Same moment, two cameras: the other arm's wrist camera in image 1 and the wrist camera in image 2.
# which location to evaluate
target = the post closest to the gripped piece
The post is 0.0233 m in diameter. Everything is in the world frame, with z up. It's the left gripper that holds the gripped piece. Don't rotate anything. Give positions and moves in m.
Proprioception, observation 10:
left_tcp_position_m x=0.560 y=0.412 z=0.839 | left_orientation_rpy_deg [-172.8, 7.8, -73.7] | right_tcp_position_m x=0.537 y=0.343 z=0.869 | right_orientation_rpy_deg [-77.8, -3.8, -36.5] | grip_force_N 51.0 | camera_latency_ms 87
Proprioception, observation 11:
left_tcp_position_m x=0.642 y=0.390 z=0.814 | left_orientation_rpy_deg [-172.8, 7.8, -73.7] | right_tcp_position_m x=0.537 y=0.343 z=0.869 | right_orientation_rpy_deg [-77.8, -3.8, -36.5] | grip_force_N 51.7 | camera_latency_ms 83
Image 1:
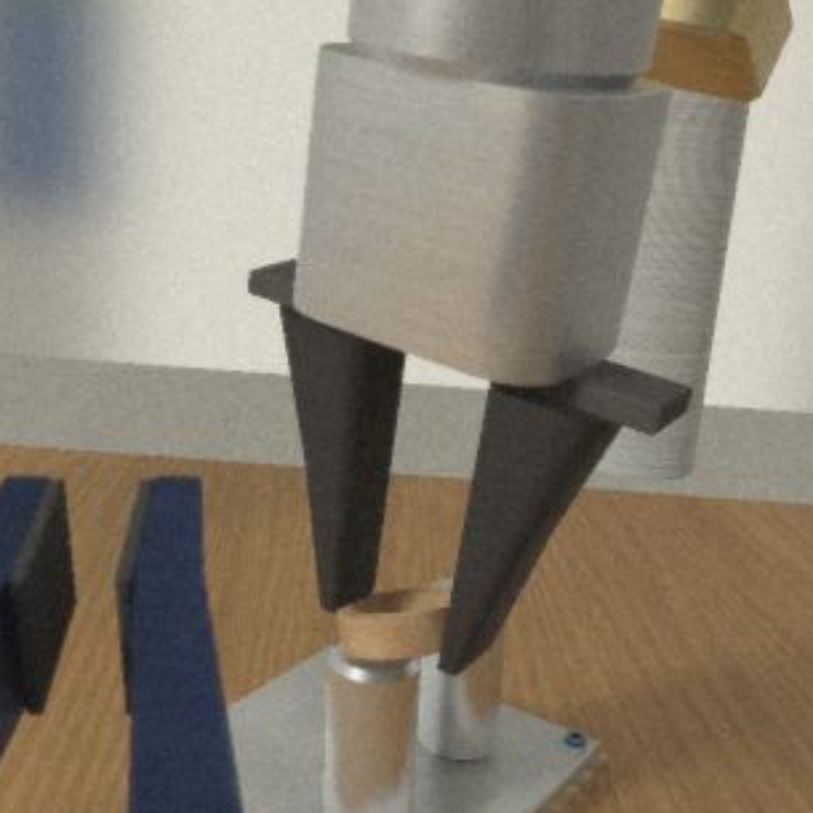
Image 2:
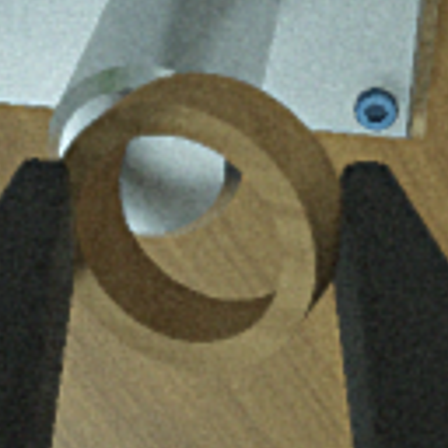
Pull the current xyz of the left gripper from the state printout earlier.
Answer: x=0.642 y=0.390 z=0.814

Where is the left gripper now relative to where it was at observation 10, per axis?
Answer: x=0.082 y=-0.022 z=-0.025

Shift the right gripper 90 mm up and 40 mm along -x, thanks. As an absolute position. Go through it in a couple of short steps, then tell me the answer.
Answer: Now at x=0.537 y=0.343 z=0.869
Move by x=-0.040 y=0.000 z=0.090
x: 0.537 - 0.040 = 0.497
y: 0.343 + 0.000 = 0.343
z: 0.869 + 0.090 = 0.959
Answer: x=0.497 y=0.343 z=0.959
